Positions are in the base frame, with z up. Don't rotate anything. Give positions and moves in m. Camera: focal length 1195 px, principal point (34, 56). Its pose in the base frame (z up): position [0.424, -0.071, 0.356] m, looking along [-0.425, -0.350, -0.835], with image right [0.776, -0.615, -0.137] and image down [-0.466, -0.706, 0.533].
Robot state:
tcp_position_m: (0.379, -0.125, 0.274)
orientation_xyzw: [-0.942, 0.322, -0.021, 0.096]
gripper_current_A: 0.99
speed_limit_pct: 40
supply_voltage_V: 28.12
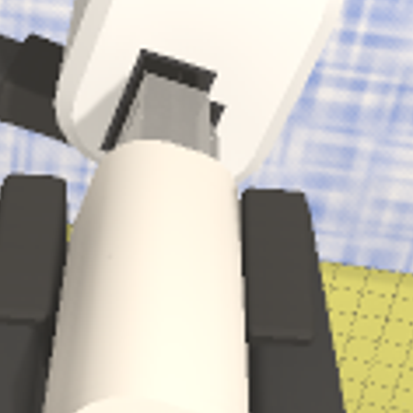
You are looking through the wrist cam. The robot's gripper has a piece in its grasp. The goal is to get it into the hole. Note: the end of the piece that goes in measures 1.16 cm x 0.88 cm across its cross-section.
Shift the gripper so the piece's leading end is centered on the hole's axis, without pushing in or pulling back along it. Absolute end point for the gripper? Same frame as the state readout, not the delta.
(0.379, -0.125, 0.274)
